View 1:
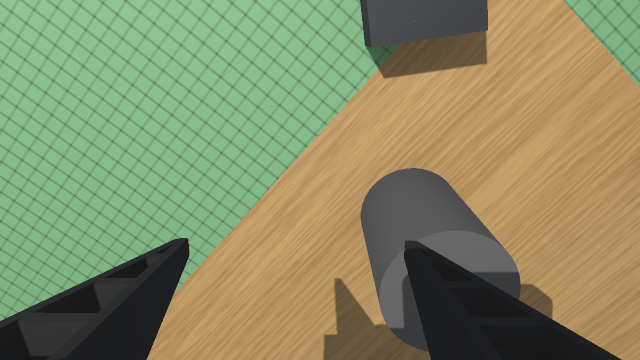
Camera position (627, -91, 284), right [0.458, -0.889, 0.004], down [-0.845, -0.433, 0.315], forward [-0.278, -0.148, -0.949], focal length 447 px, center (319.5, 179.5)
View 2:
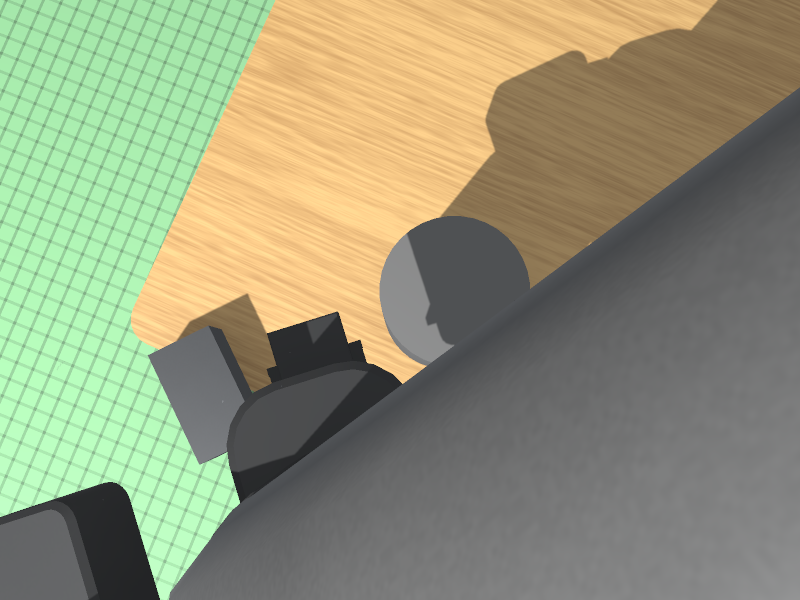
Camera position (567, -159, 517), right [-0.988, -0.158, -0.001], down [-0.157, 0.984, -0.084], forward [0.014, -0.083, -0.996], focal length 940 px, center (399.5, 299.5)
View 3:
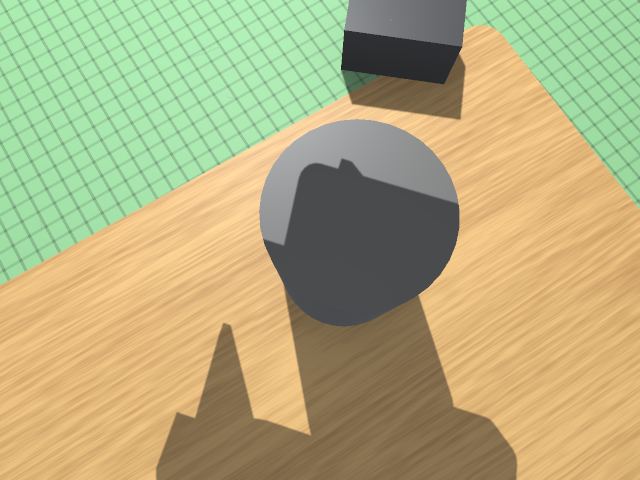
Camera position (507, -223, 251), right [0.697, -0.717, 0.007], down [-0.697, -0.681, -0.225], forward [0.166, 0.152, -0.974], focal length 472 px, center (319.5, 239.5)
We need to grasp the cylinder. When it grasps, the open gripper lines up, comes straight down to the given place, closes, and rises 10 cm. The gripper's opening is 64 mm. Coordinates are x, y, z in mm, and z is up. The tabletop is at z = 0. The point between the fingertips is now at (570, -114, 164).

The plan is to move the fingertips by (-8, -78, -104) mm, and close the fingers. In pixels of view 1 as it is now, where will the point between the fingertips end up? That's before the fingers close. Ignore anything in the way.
(426, 232)

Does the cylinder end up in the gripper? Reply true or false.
false

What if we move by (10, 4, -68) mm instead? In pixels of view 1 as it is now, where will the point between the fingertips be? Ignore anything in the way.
(305, 154)

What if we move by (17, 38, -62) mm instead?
(238, 104)

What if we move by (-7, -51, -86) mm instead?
(390, 221)

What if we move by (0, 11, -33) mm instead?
(274, 194)

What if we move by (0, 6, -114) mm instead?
(295, 145)

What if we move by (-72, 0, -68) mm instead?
(237, 302)
